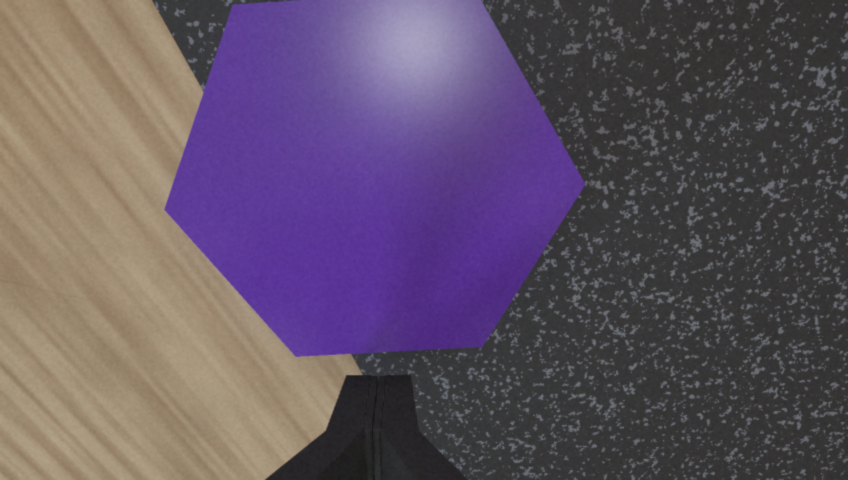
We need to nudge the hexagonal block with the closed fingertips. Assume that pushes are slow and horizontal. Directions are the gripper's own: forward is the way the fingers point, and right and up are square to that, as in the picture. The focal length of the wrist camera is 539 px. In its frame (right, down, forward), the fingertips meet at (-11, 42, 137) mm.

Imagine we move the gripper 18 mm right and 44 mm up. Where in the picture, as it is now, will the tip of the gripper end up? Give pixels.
(453, 242)

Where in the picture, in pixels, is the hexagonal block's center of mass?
(376, 184)

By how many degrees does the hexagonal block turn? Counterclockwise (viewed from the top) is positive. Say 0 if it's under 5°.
15

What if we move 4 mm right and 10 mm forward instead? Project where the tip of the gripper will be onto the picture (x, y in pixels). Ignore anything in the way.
(397, 379)
